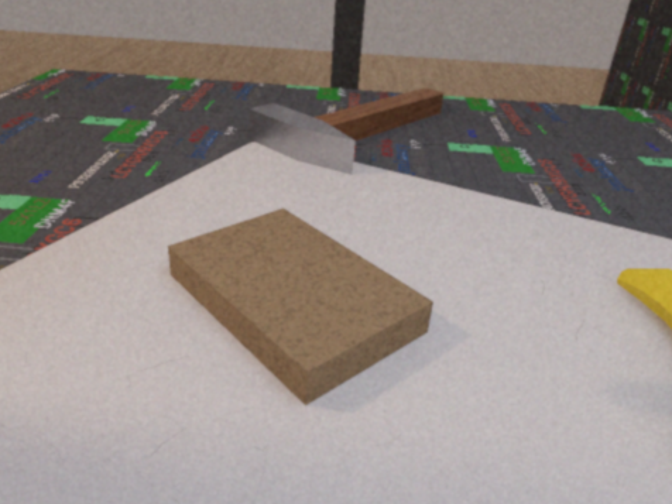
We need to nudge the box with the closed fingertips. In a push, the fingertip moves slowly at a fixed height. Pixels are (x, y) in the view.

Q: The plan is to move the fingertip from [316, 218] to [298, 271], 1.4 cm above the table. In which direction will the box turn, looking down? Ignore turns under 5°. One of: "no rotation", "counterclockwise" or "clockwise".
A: counterclockwise
